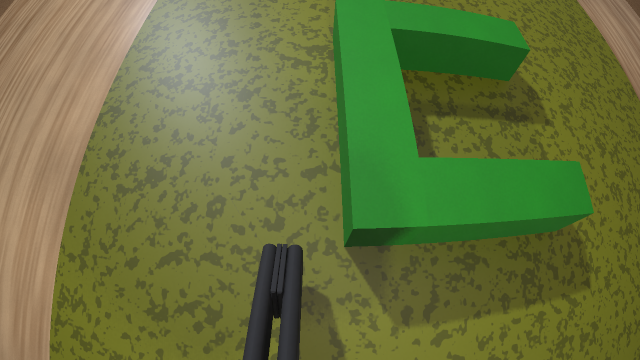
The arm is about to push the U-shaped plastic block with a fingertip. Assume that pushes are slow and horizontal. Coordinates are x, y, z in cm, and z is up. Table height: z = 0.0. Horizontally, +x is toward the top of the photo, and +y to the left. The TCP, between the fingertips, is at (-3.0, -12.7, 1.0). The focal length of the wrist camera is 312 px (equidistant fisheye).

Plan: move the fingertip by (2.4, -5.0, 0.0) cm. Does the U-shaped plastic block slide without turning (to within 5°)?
No.

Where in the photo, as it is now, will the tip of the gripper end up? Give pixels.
(420, 192)

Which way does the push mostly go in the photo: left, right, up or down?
right
